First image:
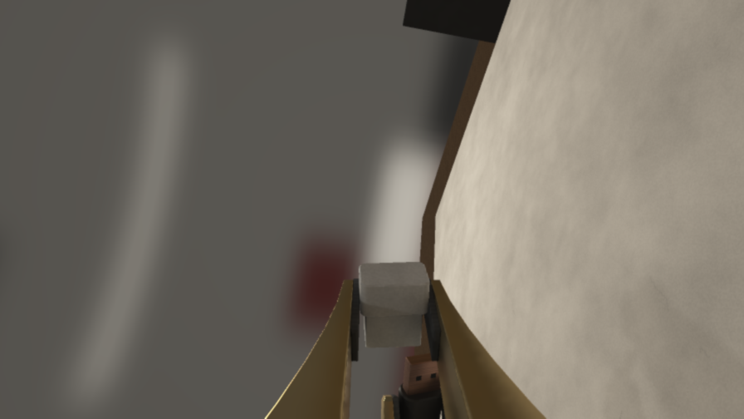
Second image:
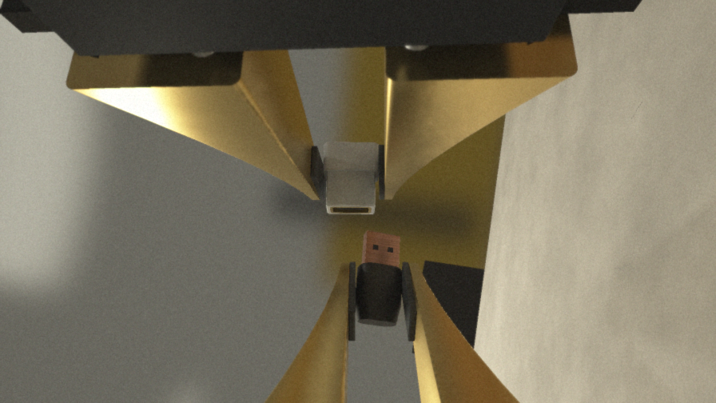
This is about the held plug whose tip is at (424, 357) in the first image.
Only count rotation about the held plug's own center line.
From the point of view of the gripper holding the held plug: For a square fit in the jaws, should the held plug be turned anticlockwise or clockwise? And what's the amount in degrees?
15.6° anticlockwise

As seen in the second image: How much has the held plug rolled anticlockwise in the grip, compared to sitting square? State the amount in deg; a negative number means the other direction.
-15.6

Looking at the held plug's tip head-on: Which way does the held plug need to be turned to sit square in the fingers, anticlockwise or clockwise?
clockwise
